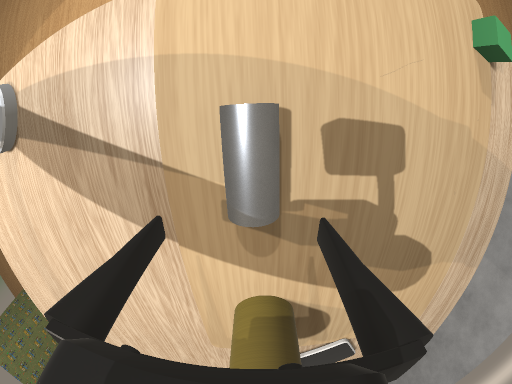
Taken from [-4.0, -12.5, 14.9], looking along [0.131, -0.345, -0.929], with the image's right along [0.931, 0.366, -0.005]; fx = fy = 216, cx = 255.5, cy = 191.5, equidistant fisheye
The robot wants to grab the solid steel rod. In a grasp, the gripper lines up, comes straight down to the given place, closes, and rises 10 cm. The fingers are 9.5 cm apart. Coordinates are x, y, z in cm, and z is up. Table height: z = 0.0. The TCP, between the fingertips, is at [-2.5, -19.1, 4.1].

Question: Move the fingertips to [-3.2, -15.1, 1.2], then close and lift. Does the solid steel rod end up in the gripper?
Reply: Yes.

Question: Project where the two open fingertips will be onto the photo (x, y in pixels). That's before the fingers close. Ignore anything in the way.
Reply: [182, 153] and [324, 153]

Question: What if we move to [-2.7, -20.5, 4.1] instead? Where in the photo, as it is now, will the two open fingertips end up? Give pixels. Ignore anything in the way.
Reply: [157, 242] and [304, 246]

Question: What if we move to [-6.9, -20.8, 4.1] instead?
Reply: [106, 222] and [239, 229]

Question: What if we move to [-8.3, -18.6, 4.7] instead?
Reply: [86, 191] and [226, 193]

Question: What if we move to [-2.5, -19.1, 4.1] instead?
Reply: [163, 226] and [318, 229]
